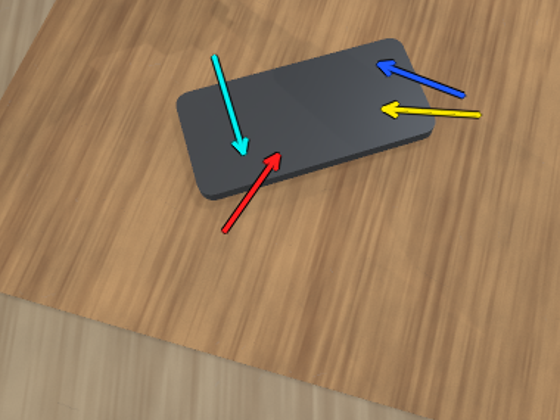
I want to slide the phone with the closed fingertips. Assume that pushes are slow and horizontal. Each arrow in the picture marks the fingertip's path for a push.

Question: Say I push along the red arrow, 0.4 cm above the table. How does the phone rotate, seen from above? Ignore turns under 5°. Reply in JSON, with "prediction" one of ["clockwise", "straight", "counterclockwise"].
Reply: {"prediction": "clockwise"}
